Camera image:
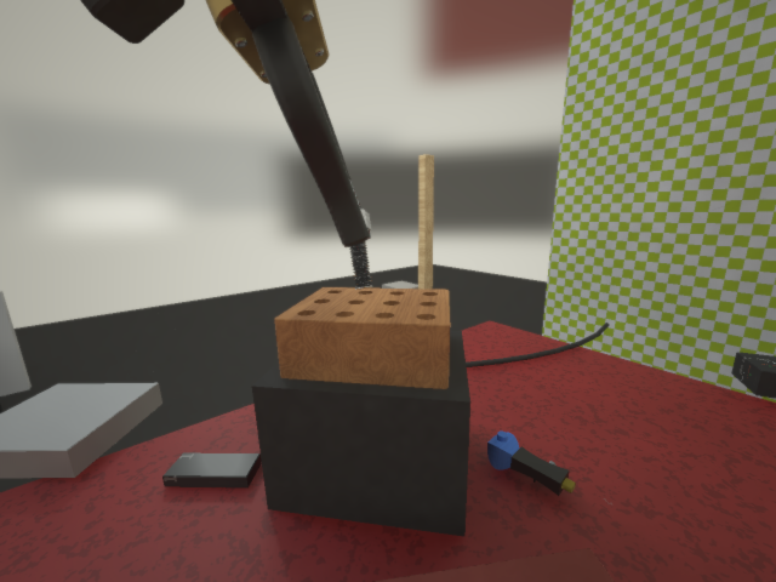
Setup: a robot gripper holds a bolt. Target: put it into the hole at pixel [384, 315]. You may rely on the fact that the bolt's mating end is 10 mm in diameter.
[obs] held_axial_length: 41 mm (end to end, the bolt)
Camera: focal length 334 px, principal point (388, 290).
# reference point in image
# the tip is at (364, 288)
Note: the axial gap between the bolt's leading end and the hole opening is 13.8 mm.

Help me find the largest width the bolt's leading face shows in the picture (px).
18
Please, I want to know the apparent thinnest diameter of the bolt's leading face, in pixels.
0
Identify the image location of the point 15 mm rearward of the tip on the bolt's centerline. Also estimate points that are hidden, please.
(360, 260)
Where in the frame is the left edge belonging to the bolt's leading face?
(355, 289)
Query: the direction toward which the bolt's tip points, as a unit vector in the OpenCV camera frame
[0.15, 0.99, 0.00]
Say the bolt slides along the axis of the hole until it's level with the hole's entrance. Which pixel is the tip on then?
(365, 312)
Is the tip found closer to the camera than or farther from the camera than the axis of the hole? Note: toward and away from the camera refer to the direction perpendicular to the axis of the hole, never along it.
farther
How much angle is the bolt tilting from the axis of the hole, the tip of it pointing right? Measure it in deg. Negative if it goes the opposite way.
7
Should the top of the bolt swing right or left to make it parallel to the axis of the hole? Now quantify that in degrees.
7° right
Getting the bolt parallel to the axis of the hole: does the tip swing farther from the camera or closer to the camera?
farther
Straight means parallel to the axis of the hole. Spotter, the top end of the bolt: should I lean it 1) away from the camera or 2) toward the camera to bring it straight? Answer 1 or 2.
2
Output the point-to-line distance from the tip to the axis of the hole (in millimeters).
12
